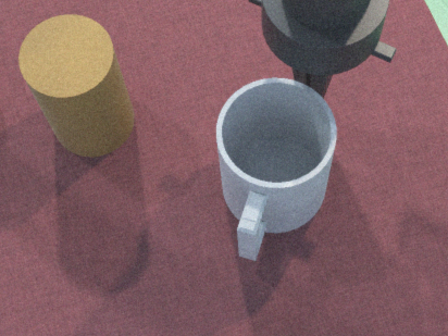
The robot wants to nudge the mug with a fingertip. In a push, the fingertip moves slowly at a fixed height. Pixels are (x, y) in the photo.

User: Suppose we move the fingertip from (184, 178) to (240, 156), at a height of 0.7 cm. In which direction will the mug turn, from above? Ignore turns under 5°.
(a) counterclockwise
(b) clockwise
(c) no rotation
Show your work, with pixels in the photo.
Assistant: In the photo, it goes mostly right.
The center of mass is at (272, 170). Projected to the push's height, it's at (271, 187).
The push's line passes above the center of mass.
Pushing right, above the center of mass, turns it clockwise.
Answer: b
